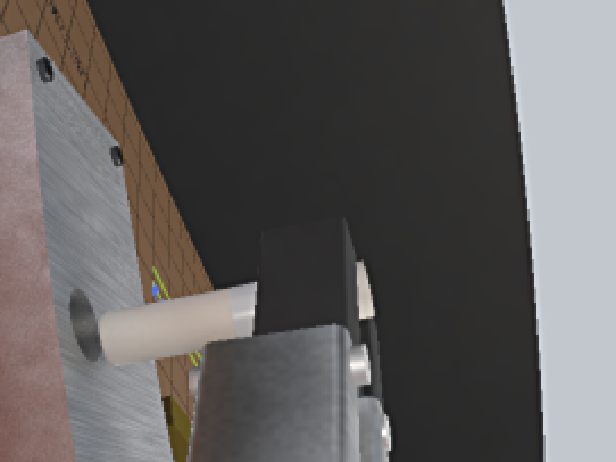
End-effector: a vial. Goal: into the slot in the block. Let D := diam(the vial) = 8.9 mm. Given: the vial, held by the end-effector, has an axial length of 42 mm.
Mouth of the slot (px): [85, 325]
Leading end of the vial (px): [106, 339]
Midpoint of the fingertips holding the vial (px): [322, 285]
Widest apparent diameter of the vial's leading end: 50 px
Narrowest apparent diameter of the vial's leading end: 12 px
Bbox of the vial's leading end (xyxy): [99, 315, 114, 364]
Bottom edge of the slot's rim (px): [95, 362]
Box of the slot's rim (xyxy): [69, 288, 100, 362]
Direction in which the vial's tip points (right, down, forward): [-0.98, 0.20, 0.00]
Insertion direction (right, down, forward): [-0.96, 0.27, 0.06]
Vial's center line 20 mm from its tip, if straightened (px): [225, 309]
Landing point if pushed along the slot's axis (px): [97, 342]
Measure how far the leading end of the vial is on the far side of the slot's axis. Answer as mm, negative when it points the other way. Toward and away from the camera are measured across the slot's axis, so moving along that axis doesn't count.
+3.4
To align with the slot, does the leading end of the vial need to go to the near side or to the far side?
Near side
